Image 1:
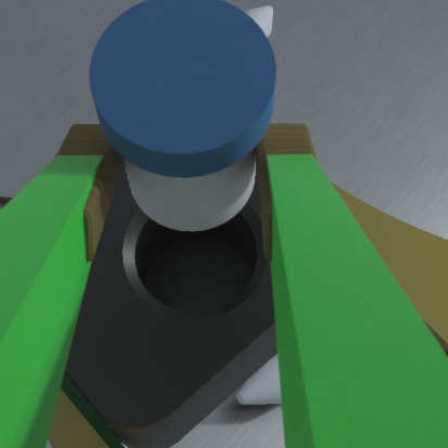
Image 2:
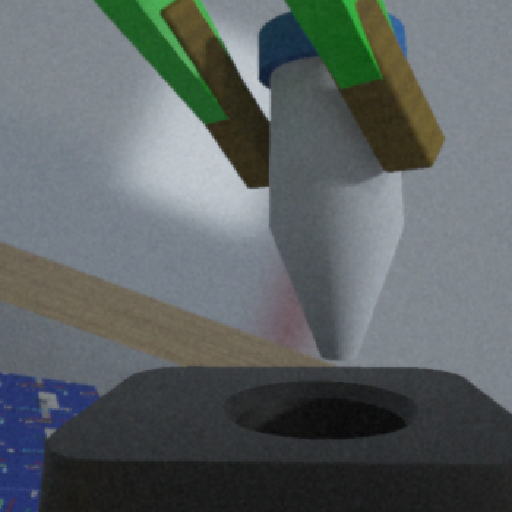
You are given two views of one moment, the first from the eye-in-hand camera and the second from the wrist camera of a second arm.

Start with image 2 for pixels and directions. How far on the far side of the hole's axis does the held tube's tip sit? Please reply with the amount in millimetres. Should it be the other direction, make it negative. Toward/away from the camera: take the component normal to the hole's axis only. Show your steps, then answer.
Image 2: leading end at (338, 357), hole at (319, 404)
Image 1: leading end at (195, 216), hole at (195, 249)
Let g be the gap along the axis, d the offset away from image 2's camera, and s the offset to the right in image 2
s ≈ 2.9 mm
In image 2 it looks 6.1 mm out along the axis: 0.97 g + 0.25 d = 6.1
In image 1 it looks 6.0 mm out along the axis: 0.36 g + 0.79 d + 0.5 s = 6.0
Solving: g = 5.4 mm, d = 3.3 mm
=> 3.3
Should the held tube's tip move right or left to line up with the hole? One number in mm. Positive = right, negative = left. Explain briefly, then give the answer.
Leading end at (338, 357), hole at (319, 404)
Gap along the axis ≈ 5.5 mm
Pushed straight in, it lands at (339, 398)
Its miss has a component of 20.2 px right
Scale that way ≈ 7.09 px/mm
Offset = 20.2 / 7.09 = 2.8 mm
=> -2.8
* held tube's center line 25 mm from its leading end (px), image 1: (190, 155)
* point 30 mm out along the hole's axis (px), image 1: (188, 181)
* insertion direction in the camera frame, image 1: [0.00, 0.42, 0.91]
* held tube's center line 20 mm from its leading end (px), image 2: (335, 218)
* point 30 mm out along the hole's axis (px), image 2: (316, 188)
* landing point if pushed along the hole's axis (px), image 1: (196, 227)
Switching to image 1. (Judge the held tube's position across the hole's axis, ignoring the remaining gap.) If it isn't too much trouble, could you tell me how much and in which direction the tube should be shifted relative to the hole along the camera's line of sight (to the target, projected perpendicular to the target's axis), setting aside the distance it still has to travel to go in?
4.3 mm toward the camera
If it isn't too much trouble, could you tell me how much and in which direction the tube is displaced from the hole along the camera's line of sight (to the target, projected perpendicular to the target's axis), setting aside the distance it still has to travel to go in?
4.3 mm away from the camera
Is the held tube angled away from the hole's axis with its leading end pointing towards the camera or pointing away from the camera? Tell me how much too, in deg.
0 degrees
